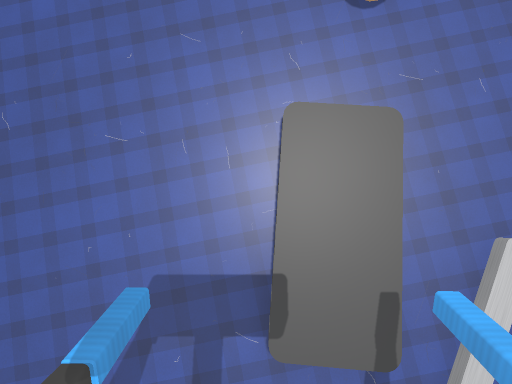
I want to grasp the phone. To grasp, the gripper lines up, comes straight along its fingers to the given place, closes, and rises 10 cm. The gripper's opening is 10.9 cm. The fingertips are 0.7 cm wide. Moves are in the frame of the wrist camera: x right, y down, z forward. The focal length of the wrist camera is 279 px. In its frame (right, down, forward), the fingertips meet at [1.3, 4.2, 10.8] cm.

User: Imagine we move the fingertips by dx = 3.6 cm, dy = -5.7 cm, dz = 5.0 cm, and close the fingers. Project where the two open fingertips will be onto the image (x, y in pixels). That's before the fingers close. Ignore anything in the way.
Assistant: [246, 165] and [440, 164]

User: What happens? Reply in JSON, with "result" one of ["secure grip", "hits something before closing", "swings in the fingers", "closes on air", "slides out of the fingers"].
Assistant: {"result": "secure grip"}
